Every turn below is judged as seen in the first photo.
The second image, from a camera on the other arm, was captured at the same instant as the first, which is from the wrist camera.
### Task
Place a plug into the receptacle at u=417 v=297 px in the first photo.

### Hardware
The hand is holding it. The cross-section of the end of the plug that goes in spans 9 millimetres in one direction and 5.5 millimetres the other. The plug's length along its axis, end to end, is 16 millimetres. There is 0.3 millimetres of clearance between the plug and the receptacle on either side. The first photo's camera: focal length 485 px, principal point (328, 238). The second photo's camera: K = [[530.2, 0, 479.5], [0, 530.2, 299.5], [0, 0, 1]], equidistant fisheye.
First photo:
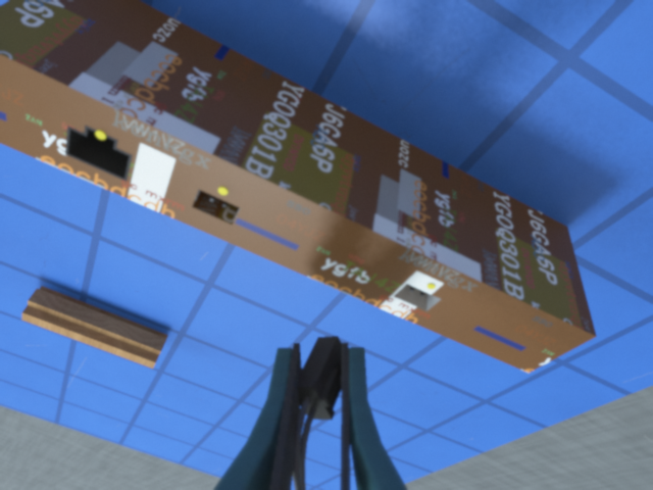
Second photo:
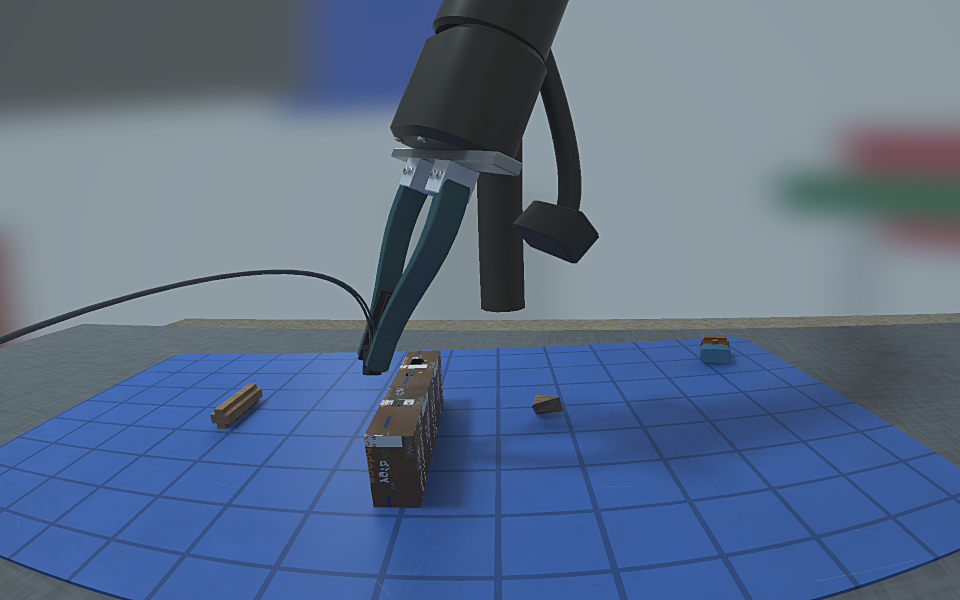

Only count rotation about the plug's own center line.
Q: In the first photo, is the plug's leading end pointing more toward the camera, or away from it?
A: Away
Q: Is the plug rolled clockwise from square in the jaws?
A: No
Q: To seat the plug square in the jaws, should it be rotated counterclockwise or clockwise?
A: Clockwise
